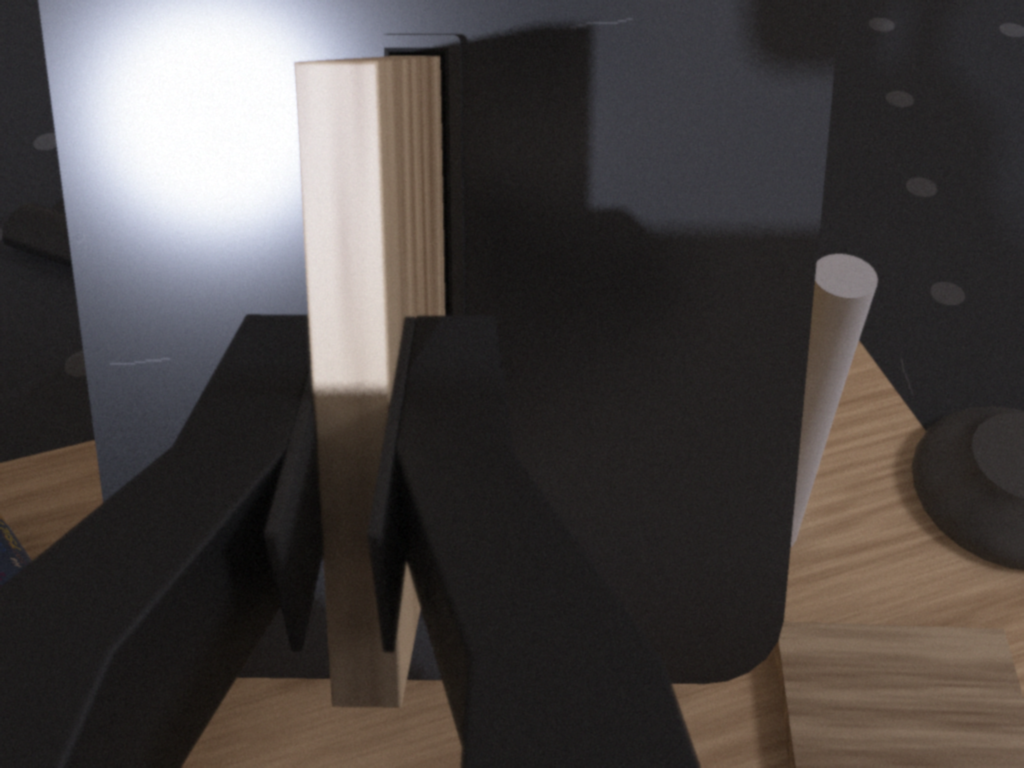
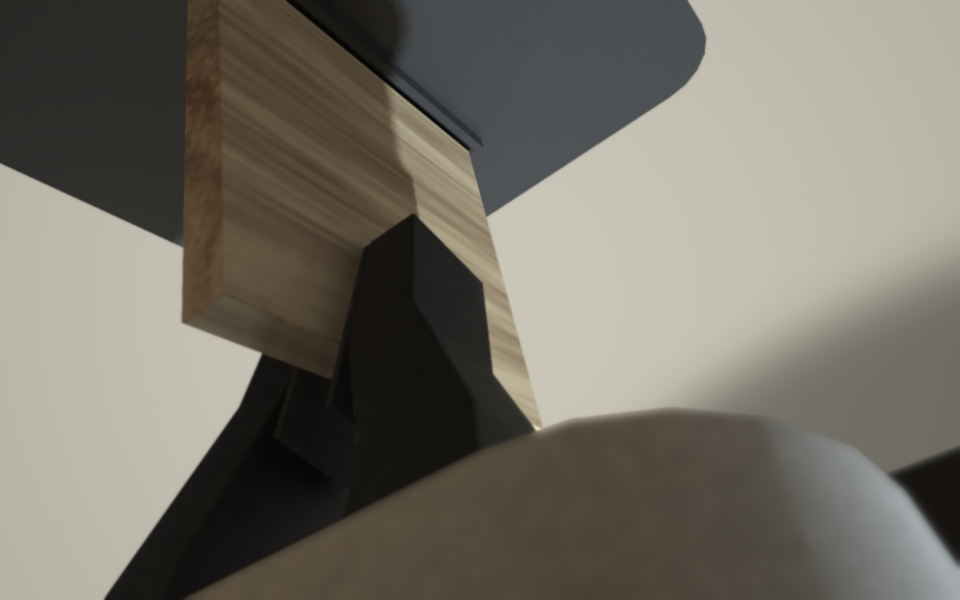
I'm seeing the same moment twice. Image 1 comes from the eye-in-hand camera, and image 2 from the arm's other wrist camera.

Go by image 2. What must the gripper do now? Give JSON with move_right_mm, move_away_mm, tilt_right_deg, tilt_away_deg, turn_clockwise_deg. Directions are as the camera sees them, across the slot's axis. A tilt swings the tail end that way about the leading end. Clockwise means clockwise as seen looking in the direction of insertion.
{"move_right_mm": 0.0, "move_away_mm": 0.2, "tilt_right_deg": 0, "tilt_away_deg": 0, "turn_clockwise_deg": 0}
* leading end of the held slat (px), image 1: [420, 273]
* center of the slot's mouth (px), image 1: [421, 272]
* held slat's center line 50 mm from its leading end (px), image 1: [369, 381]
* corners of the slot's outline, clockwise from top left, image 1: [387, 51], [444, 51], [451, 467], [401, 467]
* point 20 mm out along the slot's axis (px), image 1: [404, 305]
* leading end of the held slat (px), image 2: [350, 76]
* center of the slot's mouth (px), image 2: [349, 76]
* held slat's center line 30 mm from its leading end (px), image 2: [371, 209]
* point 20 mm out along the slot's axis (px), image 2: [364, 160]
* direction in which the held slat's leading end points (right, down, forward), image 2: [-0.20, -0.81, 0.55]
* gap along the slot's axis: 0.2 mm
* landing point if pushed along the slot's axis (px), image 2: [349, 75]
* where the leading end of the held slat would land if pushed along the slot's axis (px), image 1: [421, 273]
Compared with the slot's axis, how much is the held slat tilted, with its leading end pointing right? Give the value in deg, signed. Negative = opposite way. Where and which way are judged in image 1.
-0.4
